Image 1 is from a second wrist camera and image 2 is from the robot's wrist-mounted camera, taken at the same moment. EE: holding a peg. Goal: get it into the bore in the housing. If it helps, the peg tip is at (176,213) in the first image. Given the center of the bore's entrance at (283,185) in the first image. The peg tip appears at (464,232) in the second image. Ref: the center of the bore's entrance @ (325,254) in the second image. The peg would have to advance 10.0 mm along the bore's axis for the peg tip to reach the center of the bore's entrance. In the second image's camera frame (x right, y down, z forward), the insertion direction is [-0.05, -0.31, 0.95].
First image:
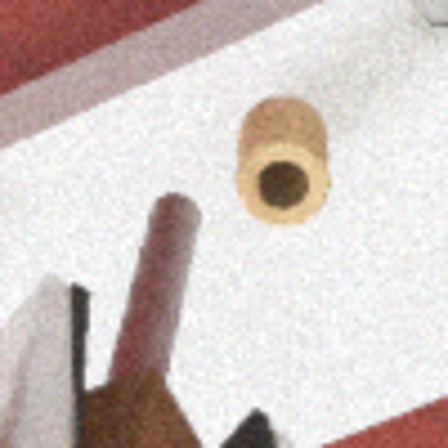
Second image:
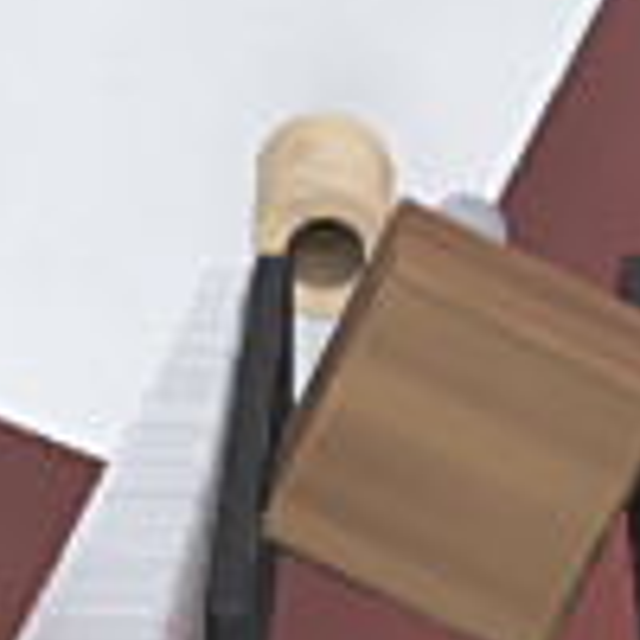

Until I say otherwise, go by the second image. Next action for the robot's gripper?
Tilt the peg's rear end 2 degrees right and 11 degrees farther from the camera, pivoting on its leading end. Shift the peg 9 mm left and 5 mm farther from the camera. Then guide it straight in.
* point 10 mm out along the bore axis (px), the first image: (283,223)
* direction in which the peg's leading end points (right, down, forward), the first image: [0.15, -0.51, 0.85]
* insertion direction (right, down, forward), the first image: [0.07, -0.35, 0.93]
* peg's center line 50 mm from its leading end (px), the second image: (466,465)
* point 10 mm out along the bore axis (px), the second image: (326,319)
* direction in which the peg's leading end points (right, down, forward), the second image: [0.00, -0.12, 0.99]
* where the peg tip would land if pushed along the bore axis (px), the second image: (456,171)
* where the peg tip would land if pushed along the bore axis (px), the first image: (181,175)
